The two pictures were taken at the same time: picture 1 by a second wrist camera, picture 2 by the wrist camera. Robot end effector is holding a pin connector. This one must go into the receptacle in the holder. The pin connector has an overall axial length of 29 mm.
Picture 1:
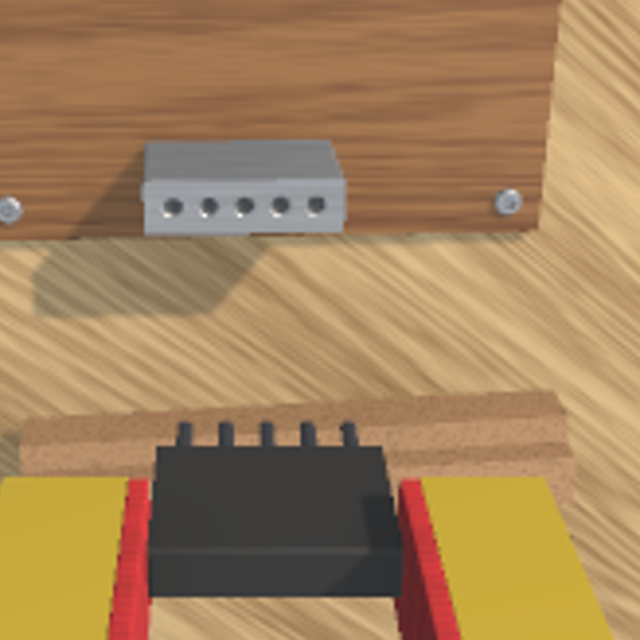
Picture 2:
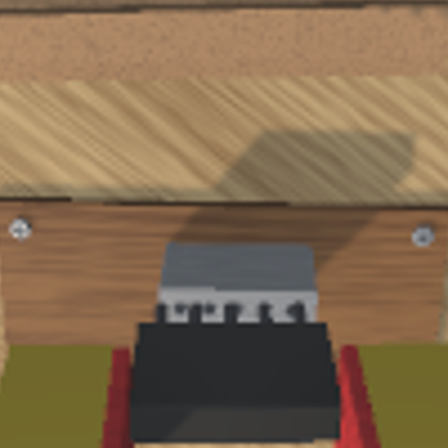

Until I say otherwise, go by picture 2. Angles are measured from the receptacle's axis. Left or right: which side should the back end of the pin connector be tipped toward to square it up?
Left
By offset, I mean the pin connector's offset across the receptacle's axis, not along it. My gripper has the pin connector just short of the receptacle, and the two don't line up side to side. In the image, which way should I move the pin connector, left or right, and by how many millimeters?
Right, 1.3 mm
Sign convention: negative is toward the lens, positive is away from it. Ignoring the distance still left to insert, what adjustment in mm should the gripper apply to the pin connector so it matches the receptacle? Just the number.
18.4
